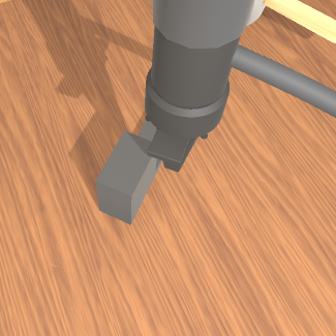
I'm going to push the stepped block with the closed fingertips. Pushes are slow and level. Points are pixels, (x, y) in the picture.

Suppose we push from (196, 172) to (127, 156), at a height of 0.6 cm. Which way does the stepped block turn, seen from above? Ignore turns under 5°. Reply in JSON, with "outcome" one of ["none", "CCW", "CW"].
{"outcome": "CCW"}
